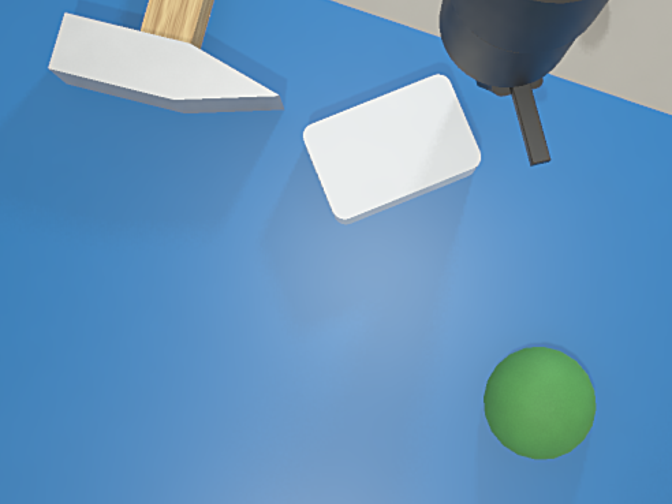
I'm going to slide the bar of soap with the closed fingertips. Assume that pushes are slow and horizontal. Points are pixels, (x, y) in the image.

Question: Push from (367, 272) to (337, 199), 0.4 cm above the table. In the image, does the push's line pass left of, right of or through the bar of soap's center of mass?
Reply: Left of it

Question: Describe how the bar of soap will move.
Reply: It slides, and turns clockwise by about 25° (seen from above).
